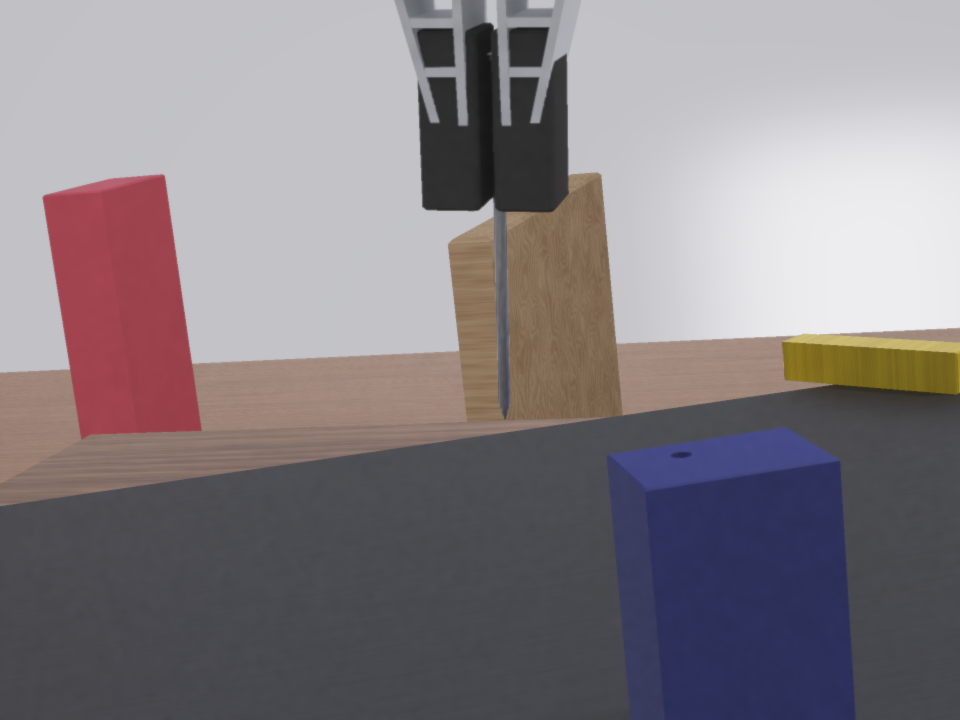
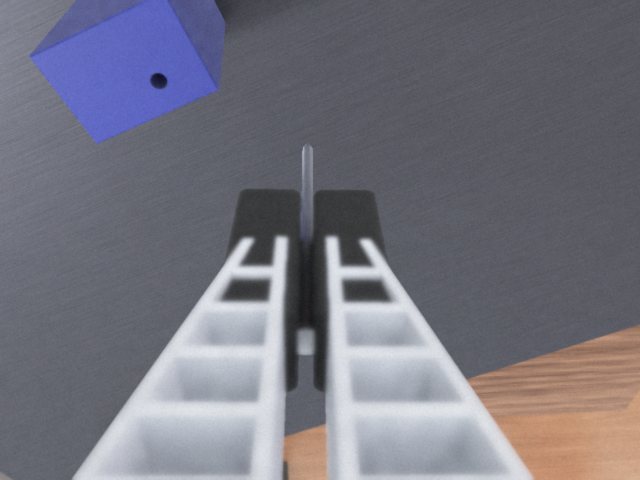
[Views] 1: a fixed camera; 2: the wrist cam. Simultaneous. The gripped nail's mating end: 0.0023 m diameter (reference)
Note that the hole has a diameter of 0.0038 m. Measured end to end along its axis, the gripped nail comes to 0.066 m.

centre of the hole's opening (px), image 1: x=681, y=454
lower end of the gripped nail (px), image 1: x=504, y=419
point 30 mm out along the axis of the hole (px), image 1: x=667, y=280
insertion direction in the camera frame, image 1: [0.10, 0.97, 0.21]
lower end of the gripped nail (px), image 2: x=307, y=143
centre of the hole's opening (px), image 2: x=158, y=81
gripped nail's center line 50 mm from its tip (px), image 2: x=306, y=272
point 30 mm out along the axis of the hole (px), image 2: x=138, y=147
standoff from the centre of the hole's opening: 4 mm
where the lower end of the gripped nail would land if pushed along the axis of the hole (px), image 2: x=306, y=135
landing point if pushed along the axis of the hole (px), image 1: x=507, y=440
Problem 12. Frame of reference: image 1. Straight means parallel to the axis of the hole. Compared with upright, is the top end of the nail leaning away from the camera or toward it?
toward
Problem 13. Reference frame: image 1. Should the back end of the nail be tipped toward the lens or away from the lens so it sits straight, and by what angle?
Away from the lens, 4.7°
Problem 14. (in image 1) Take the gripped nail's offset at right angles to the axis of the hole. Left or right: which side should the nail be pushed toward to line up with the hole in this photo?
right
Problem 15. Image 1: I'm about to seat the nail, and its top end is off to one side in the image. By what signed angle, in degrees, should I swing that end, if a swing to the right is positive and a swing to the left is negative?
-4.6°
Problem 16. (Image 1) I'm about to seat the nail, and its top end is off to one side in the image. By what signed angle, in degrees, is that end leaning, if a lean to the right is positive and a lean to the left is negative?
4.6°
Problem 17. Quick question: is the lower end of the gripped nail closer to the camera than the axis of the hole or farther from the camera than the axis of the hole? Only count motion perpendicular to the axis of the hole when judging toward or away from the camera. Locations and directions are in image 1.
farther
